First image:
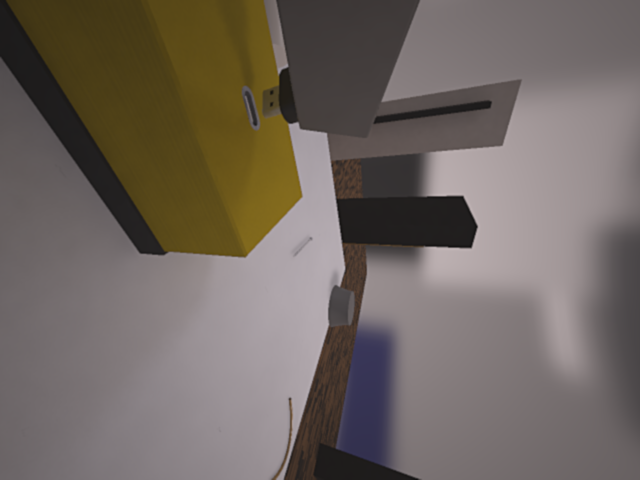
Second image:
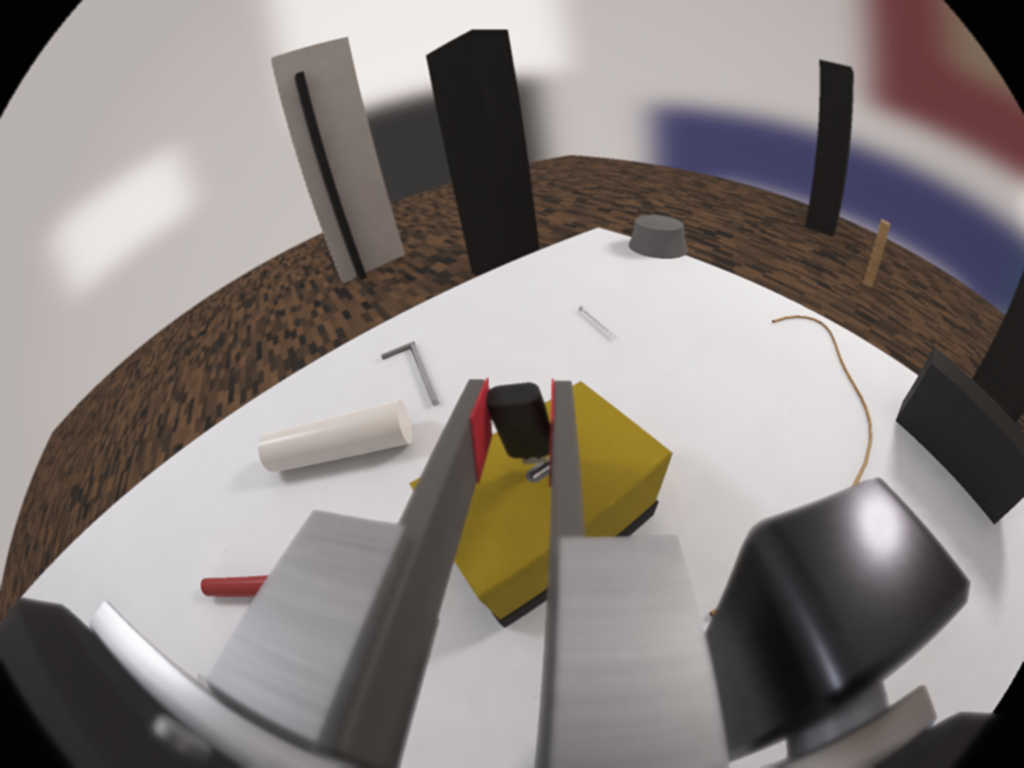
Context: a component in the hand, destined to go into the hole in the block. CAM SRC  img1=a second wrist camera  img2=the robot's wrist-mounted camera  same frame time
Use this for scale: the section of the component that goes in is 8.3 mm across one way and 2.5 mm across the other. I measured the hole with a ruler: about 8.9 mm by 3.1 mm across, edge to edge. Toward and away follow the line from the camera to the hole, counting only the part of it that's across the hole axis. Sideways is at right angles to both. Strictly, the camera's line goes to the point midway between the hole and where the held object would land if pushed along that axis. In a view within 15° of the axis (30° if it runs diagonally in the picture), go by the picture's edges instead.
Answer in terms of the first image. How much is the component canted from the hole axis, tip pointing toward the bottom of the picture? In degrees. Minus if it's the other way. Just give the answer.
+5
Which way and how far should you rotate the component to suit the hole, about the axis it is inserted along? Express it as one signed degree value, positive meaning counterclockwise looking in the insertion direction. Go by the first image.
+39°
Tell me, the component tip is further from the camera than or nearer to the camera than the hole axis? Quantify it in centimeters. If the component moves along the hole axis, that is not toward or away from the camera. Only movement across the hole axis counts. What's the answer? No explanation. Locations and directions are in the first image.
further, 0.2 cm
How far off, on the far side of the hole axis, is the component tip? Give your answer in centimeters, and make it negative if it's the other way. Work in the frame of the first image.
+0.2
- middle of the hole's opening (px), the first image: (251, 109)
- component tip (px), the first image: (264, 104)
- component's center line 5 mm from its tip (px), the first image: (279, 99)
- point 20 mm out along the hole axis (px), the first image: (315, 96)
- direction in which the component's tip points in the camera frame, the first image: [-0.93, 0.06, 0.36]
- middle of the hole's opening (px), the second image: (541, 470)
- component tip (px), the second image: (534, 460)
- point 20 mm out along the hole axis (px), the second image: (536, 430)
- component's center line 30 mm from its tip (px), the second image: (512, 395)
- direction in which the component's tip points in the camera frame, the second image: [0.23, 0.69, 0.69]
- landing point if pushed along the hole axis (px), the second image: (535, 466)
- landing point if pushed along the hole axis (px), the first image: (255, 106)
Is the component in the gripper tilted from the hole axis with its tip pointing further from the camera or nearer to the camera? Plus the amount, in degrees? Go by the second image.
further, 1°
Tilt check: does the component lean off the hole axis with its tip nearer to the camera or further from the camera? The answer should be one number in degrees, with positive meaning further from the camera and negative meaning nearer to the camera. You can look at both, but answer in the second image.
+1
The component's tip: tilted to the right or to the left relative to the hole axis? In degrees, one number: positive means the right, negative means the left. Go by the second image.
+5
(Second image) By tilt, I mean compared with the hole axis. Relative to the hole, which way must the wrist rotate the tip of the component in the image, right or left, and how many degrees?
Left, 5 degrees
